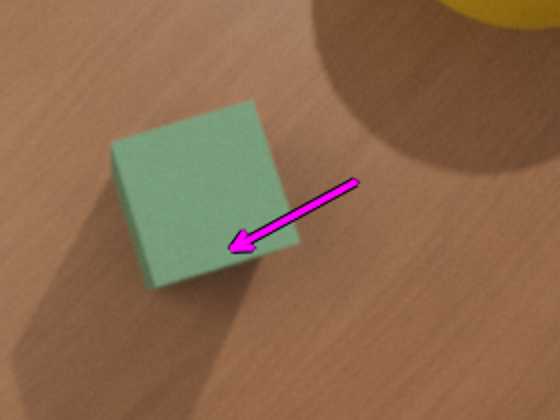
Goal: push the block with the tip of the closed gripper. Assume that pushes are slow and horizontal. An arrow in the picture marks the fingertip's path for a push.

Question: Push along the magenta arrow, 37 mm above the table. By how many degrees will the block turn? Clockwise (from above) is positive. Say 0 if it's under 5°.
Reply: 26

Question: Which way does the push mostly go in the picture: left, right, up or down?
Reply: left
